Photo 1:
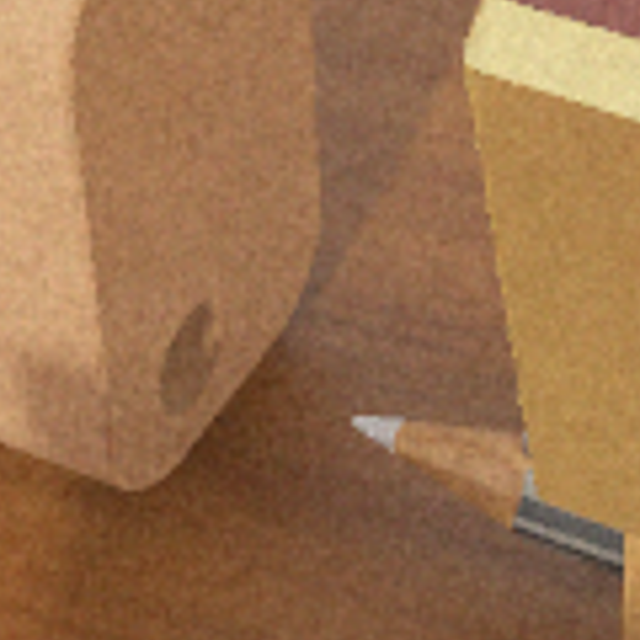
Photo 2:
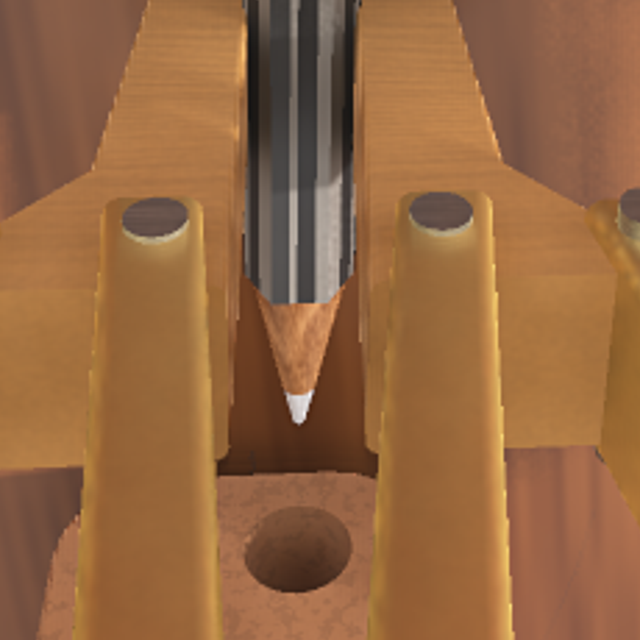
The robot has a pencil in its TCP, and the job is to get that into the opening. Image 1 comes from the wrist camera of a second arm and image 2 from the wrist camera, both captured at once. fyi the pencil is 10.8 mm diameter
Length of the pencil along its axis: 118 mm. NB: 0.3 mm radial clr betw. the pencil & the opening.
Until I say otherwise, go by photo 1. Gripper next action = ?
It's lined up and straight, so push it straight in.
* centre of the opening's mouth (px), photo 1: (191, 359)
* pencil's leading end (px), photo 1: (355, 420)
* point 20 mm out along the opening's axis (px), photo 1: (378, 428)
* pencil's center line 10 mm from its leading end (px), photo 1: (452, 455)
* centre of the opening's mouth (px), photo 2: (297, 548)
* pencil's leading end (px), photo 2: (298, 419)
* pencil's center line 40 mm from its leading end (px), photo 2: (301, 86)
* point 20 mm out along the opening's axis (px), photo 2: (299, 401)
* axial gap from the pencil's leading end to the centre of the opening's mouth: 17.6 mm
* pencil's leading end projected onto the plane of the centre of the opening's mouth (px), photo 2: (297, 547)
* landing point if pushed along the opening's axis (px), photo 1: (191, 360)
